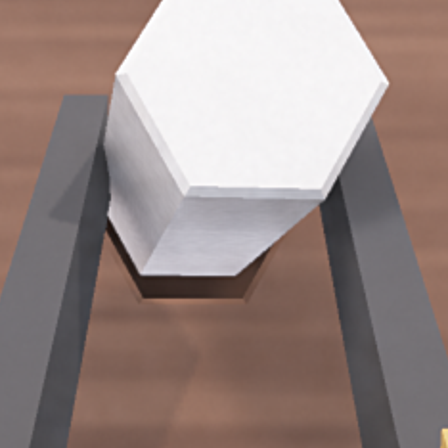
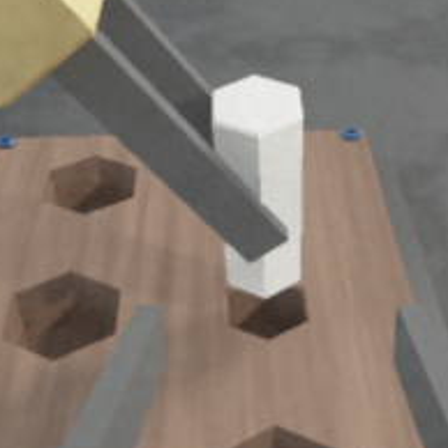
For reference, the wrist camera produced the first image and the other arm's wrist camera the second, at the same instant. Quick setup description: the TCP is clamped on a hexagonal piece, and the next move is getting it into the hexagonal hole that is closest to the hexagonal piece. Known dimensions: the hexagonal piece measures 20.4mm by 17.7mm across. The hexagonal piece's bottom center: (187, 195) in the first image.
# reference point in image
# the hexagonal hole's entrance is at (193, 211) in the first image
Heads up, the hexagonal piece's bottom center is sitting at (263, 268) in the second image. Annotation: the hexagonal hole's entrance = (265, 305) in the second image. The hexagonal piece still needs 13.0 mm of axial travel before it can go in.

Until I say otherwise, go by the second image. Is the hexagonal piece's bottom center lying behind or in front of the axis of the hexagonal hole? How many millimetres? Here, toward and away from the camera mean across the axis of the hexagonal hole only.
0.4 mm behind
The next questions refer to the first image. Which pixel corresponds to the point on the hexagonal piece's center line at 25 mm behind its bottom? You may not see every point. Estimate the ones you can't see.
(214, 148)
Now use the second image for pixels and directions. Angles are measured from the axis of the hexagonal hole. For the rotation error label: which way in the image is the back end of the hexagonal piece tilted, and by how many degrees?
Left, 1.6°
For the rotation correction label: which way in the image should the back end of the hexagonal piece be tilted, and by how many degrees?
Right, 1.6°
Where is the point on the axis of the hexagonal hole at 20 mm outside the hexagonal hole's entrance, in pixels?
(266, 248)
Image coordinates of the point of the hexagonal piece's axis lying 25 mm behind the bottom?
(260, 195)
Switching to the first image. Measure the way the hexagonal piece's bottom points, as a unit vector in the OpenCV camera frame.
[-0.12, 0.29, 0.95]
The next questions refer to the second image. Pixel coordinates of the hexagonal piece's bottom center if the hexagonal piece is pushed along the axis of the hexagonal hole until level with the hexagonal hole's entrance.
(263, 304)
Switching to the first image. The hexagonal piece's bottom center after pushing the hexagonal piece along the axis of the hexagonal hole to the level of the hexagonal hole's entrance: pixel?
(189, 217)
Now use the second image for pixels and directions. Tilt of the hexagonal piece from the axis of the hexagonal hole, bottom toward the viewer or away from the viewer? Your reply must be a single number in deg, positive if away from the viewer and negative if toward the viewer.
6.9
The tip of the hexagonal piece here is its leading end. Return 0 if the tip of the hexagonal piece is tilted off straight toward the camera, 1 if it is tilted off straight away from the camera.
1
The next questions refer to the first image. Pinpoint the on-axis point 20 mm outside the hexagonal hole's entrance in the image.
(190, 174)
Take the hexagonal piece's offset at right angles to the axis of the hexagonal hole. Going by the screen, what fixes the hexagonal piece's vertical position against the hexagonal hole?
Bring it higher
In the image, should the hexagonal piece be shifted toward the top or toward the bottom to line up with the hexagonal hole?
Toward the top
